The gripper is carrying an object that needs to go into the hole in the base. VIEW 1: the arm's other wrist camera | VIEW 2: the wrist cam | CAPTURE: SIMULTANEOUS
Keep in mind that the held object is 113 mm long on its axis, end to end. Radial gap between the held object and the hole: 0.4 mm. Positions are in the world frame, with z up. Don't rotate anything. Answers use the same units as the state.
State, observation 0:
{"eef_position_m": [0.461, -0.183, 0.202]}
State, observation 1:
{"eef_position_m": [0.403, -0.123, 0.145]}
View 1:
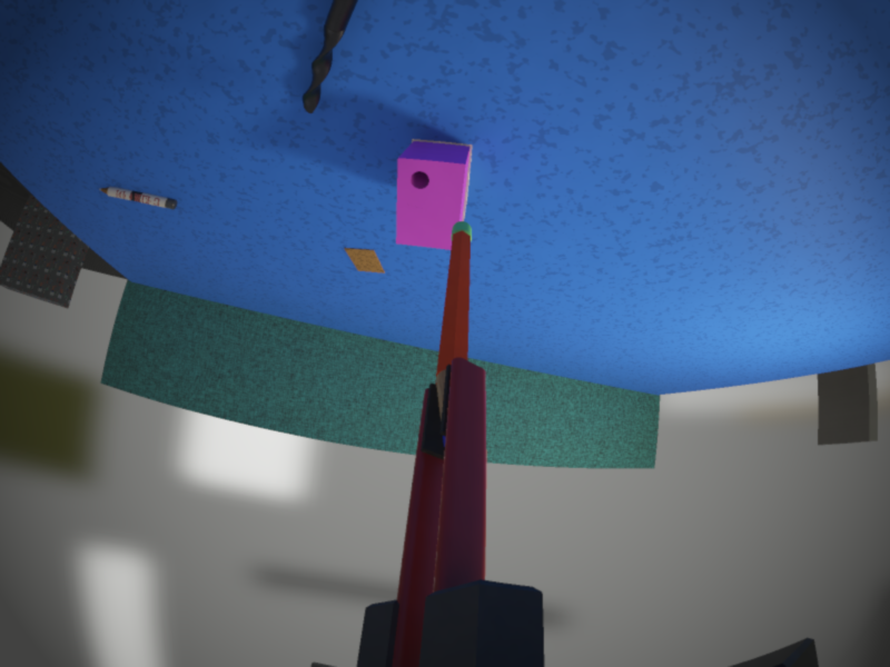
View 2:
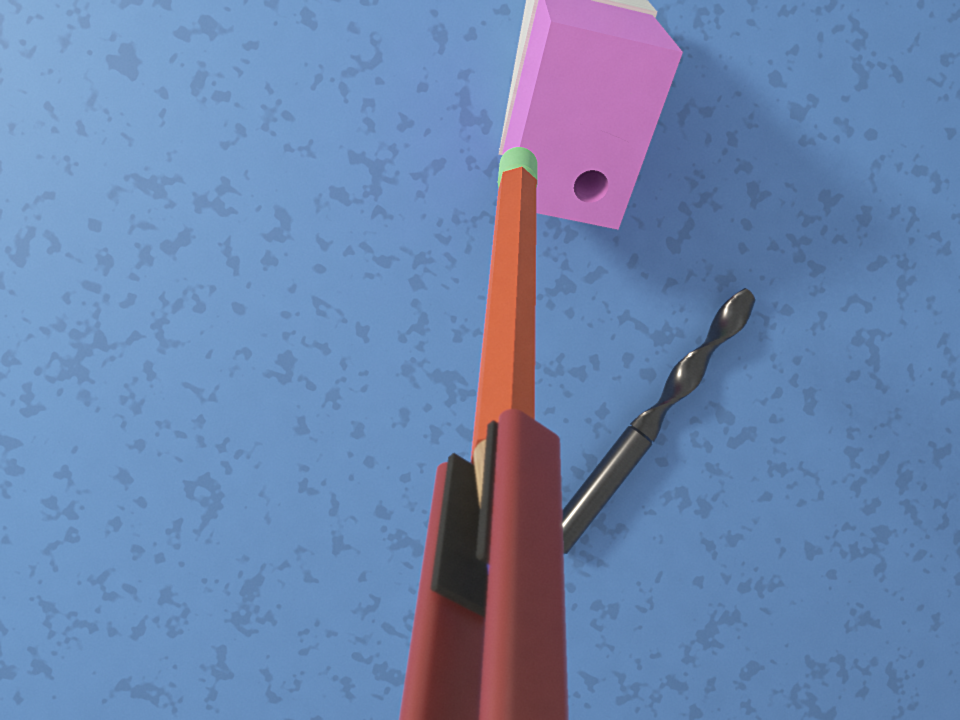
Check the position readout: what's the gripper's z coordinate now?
0.145
